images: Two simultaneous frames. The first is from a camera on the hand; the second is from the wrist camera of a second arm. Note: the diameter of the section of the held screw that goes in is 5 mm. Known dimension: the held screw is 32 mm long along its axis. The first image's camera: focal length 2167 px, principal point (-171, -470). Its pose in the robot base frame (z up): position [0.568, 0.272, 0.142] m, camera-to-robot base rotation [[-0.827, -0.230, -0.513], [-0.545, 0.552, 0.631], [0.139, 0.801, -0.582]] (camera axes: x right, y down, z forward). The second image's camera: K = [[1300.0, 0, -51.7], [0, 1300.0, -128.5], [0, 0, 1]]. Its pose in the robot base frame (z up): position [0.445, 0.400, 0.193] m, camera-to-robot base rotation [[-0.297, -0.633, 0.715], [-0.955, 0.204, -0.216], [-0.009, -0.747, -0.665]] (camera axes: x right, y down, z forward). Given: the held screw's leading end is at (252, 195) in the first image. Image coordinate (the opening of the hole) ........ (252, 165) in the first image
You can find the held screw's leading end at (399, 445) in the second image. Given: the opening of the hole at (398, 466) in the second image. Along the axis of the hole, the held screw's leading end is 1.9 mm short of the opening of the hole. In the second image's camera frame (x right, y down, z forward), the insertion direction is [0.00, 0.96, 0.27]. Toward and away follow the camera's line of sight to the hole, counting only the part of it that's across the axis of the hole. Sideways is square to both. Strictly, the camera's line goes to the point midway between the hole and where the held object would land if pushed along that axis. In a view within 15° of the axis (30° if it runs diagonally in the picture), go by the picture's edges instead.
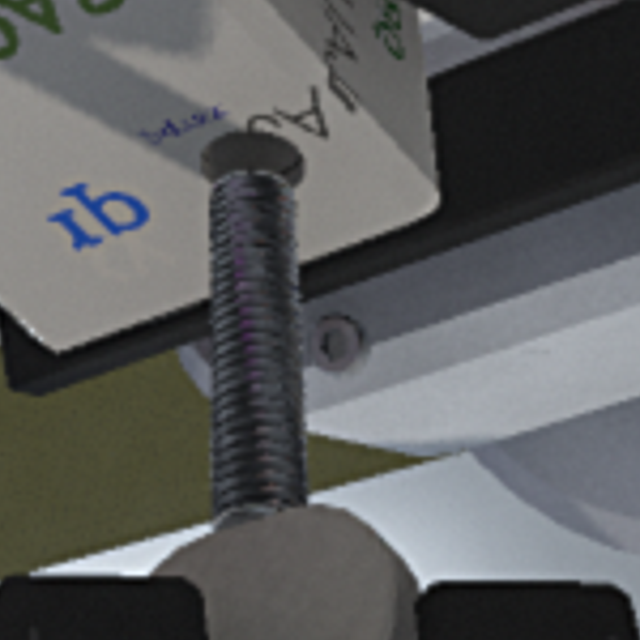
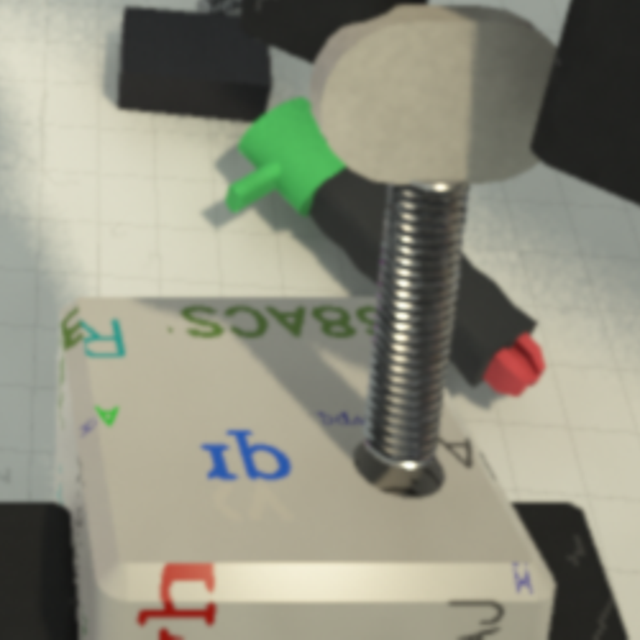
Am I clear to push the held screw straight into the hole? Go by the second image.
Yes. It's lined up and straight, so guide it straight in.
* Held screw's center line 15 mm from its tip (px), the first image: (258, 427)
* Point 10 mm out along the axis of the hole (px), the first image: (255, 310)
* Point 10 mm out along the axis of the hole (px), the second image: (412, 341)
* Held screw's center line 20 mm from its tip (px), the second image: (428, 185)
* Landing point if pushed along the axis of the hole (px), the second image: (396, 468)
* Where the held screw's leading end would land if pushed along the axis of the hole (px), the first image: (251, 169)
